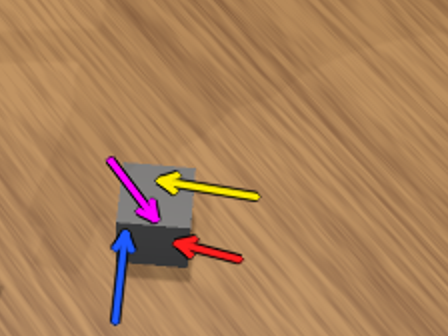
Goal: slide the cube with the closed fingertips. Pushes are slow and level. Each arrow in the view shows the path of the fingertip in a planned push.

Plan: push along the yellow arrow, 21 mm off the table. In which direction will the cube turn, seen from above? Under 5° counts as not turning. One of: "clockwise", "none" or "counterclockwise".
counterclockwise
